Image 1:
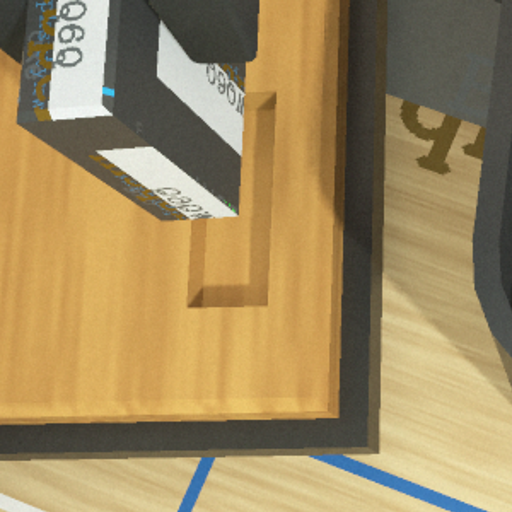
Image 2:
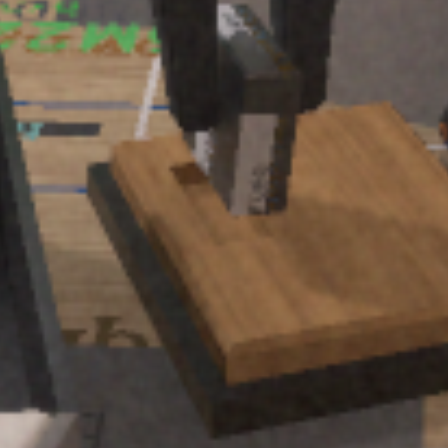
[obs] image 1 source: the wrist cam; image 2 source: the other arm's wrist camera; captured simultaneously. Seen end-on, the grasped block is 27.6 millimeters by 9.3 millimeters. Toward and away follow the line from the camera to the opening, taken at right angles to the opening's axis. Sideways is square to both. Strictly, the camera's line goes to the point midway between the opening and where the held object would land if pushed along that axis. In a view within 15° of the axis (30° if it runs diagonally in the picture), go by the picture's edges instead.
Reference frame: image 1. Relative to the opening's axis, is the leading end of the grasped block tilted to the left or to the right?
right
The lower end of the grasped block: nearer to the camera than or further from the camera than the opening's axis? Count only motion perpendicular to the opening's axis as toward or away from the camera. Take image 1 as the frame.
further
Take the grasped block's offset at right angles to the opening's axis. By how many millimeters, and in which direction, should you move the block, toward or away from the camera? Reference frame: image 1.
6 mm toward the camera
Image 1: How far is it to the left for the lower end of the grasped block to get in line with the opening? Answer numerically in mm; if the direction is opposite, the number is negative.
5
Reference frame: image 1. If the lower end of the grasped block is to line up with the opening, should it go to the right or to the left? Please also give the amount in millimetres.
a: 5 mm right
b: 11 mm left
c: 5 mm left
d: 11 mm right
c
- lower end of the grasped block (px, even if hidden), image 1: [209, 108]
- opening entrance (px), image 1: [232, 197]
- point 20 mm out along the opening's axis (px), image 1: [161, 120]
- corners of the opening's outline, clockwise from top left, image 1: [198, 93], [276, 91], [267, 306], [186, 308]
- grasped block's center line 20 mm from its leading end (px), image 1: [105, 7]
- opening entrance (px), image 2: [219, 200]
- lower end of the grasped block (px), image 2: [231, 176]
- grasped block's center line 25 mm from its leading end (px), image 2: [247, 37]
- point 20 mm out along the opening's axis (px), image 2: [219, 95]
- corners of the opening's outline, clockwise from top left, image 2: [168, 166], [222, 157], [273, 236], [215, 246]
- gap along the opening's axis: 9 mm
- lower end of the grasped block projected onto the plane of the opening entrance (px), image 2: [231, 221]
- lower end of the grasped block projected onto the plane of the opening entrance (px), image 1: [235, 142]
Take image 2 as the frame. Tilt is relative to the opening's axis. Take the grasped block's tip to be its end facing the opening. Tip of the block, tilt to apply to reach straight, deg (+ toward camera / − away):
-2°
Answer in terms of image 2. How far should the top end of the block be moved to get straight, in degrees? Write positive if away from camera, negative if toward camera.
-2°
